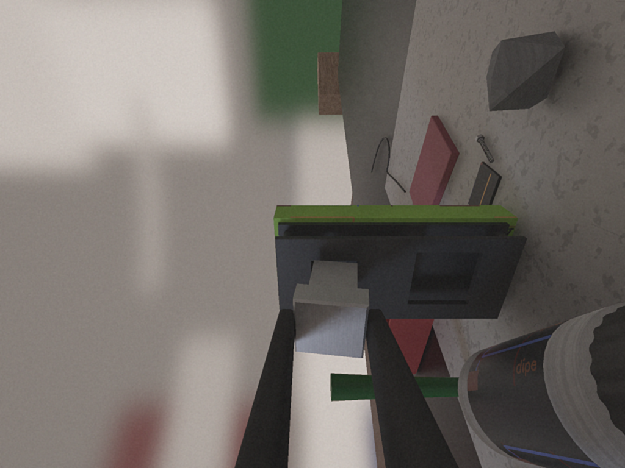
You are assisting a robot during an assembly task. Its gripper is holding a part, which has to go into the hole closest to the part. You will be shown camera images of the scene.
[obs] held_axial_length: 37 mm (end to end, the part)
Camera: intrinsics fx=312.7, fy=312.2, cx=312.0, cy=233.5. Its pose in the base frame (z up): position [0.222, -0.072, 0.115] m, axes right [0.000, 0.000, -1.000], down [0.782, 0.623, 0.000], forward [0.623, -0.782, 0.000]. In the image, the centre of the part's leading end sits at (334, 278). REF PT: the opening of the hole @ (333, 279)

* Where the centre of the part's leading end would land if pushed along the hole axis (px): (334, 271)
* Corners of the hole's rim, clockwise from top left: (311, 260), (357, 260), (354, 297), (311, 297)
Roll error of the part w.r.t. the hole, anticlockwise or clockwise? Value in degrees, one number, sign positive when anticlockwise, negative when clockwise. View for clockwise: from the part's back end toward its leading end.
0
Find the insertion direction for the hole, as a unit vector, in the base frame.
[0.18, -0.98, 0.00]
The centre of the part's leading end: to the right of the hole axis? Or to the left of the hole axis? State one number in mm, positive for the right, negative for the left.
1
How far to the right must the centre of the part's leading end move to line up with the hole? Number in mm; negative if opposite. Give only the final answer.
-1
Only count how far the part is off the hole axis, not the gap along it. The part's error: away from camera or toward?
Toward the camera.
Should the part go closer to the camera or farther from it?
Farther
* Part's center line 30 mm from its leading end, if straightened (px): (339, 319)
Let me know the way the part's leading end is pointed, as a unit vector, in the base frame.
[0.18, -0.98, -0.13]
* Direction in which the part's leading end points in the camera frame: [0.13, -0.47, 0.87]
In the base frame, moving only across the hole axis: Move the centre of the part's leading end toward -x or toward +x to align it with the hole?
+x
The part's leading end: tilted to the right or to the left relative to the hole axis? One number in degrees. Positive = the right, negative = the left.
7
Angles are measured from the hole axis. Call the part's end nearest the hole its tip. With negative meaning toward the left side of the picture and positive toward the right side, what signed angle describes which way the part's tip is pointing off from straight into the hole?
+7°
